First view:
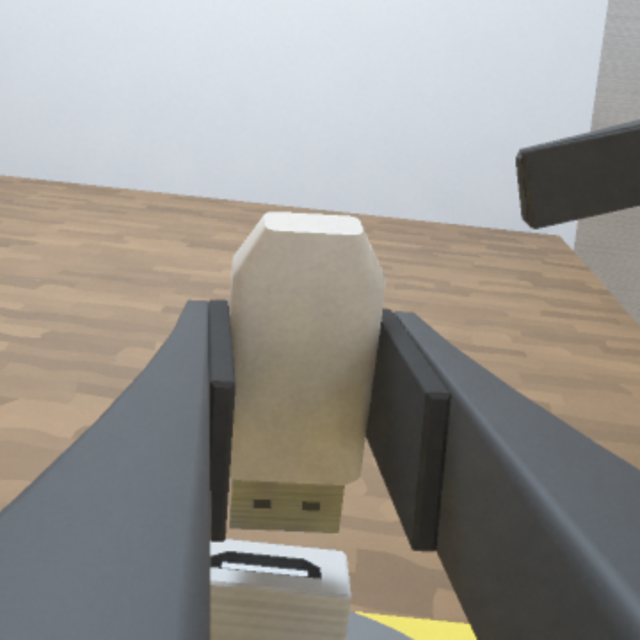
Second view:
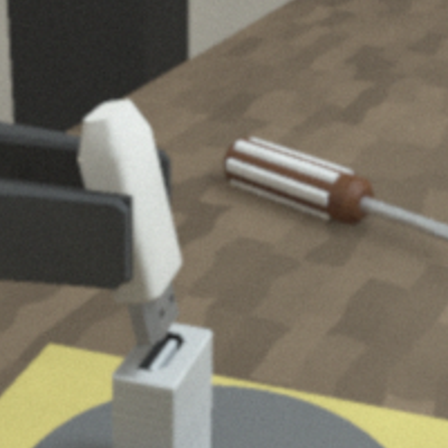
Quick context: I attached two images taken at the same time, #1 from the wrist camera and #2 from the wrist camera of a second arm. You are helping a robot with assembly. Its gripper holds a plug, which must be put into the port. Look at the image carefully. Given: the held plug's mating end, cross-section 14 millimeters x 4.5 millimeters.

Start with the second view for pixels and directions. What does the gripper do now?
Tilt the plug's tail end 12° right and 5° closer to the camera, pivoting on its bottom. Roll it 4° clockwise, as seen from its tail end. Move the plug 0.5 mm right and 1.7 mm farther from the camera. Then slide it straight in.
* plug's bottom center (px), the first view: (283, 521)
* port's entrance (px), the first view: (265, 563)
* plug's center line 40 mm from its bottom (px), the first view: (311, 238)
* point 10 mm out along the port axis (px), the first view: (272, 491)
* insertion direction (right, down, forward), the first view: [-0.09, 0.98, 0.16]
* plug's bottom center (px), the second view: (160, 327)
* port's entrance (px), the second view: (163, 351)
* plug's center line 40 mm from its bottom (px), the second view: (109, 121)
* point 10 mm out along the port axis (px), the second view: (163, 304)
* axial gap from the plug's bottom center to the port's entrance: 6.0 mm
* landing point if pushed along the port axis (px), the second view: (160, 356)
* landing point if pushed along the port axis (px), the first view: (278, 564)
